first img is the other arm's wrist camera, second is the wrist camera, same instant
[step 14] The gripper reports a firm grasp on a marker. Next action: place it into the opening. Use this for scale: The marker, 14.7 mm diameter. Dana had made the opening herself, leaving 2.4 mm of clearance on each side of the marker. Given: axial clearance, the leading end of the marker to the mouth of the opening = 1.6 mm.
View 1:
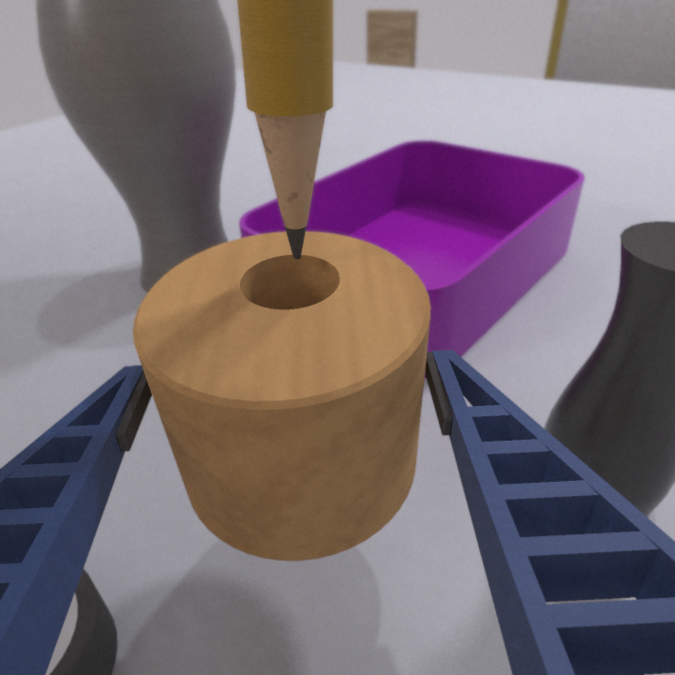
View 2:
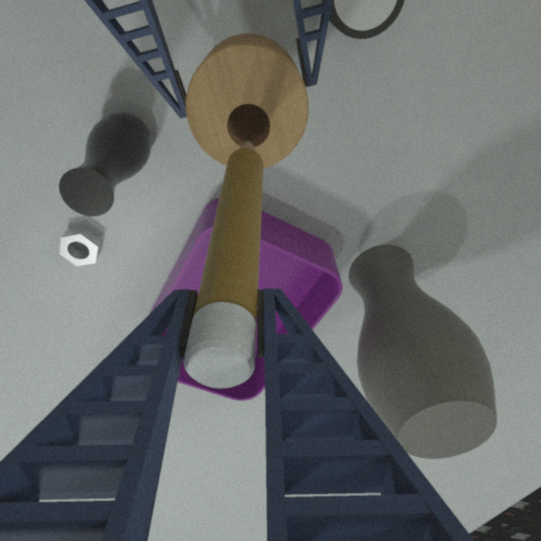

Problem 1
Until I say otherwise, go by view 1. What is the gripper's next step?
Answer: Swing the marker's back end 2° to the left and 3° toward the viewer, pivoting on its leading end. Move the marker 2 mm to the left and 6 mm toward the viewer. Then push it straight in.
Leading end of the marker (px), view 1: [297, 257]
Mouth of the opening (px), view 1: [290, 280]
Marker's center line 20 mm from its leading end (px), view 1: [292, 158]
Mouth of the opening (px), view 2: [248, 126]
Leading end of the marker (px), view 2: [248, 140]
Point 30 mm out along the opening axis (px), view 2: [246, 146]
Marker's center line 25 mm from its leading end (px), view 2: [245, 161]
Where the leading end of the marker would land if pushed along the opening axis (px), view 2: [248, 139]
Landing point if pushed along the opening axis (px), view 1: [297, 264]
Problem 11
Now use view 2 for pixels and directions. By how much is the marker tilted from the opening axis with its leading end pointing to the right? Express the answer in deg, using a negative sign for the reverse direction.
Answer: 1
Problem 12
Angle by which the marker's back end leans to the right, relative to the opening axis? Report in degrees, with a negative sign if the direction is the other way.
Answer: -1
